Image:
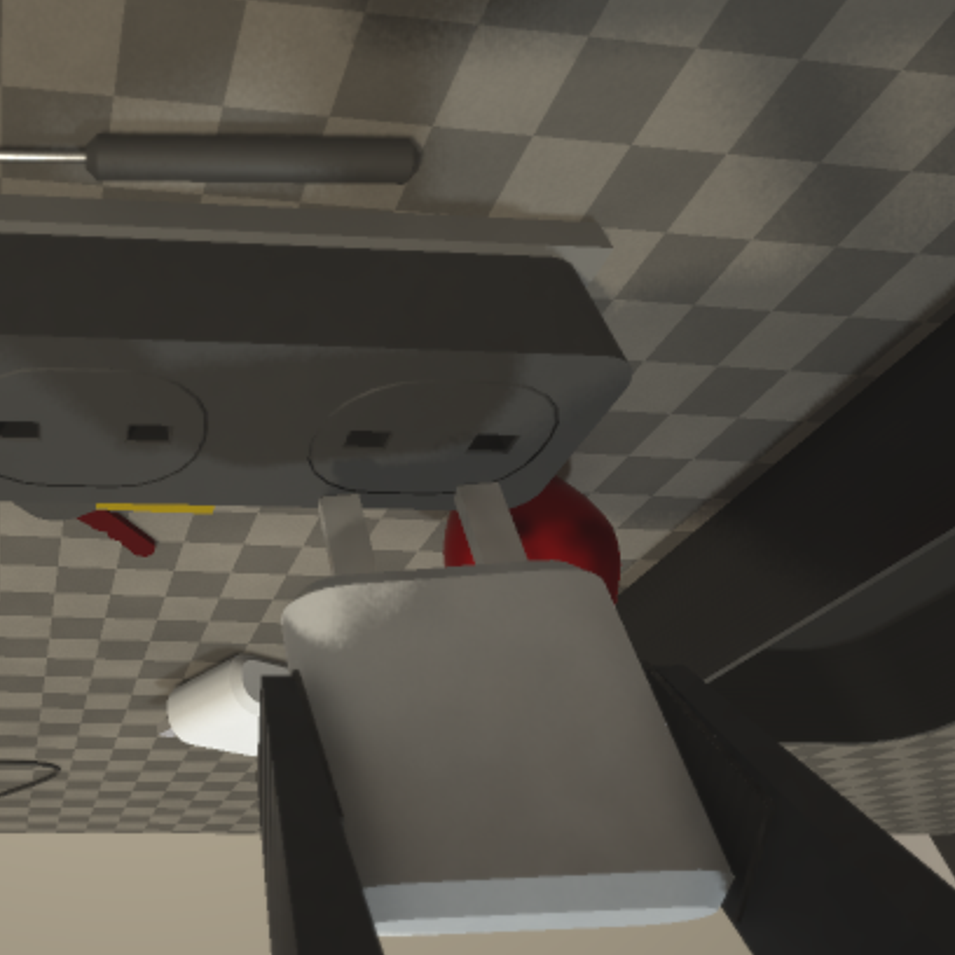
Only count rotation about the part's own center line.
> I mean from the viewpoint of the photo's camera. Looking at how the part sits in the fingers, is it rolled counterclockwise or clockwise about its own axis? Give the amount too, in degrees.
7 deg counterclockwise
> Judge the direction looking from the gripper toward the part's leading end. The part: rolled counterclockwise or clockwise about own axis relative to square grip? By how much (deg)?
7 deg counterclockwise
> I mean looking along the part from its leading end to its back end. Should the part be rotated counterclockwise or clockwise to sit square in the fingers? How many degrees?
7 deg counterclockwise
